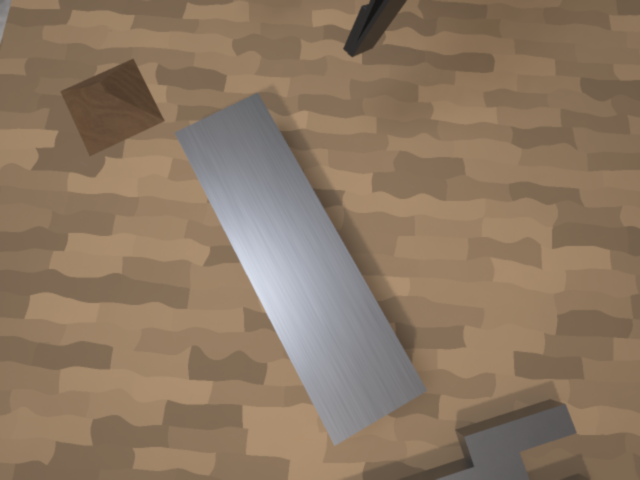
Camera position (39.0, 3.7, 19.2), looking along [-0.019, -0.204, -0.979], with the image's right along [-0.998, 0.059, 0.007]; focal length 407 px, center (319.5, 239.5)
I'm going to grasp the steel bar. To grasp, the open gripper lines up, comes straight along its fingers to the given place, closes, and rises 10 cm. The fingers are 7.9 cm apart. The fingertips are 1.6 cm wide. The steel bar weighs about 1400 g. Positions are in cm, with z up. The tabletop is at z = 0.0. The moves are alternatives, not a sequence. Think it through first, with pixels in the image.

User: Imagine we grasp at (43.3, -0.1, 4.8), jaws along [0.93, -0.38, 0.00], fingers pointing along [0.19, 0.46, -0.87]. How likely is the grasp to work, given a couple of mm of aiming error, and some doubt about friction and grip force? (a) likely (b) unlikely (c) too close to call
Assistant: Open fingertips: (94, 191) and (294, 259)
Their height above the table: 4.8 cm
Way in: clear.
Between the pads: nothing. They close 1.5 cm short of it.
Answer: b

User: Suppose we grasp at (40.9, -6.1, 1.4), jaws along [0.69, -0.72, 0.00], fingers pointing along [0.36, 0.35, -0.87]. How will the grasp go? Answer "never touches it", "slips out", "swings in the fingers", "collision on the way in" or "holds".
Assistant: Open fingertips: (208, 67) and (326, 171)
Their height above the table: 1.4 cm
Way in: clear.
The fingers overlap it by 1.5 cm from their tips.
They meet a corner or a slope.
That's too steep for friction to hold.
Answer: slips out

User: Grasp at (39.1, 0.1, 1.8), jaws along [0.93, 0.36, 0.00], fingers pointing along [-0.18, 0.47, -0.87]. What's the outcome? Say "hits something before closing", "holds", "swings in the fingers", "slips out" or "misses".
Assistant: Open fingertips: (225, 278) and (390, 206)
Their height above the table: 1.8 cm
Way in: clear.
The fingers overlap it by 1.9 cm from their tips.
Width at the pads: 4.0 cm
Once gripped, the pads press on it head-on.
Weight: about 1400 g
Center of mass: (294, 259)
The pads can hold that.
Answer: holds

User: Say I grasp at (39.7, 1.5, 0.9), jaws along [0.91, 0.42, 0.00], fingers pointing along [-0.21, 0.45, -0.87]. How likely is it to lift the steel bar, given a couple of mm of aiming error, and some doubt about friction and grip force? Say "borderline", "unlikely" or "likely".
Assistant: Open fingertips: (221, 319) and (375, 236)
Their height above the table: 0.9 cm
Way in: clear.
The fingers overlap it by 2.9 cm from their tips.
Width at the pads: 3.9 cm
Once gripped, the pads press on it head-on.
Weight: about 1400 g
Center of mass: (294, 259)
The pads can hold that.
Answer: likely
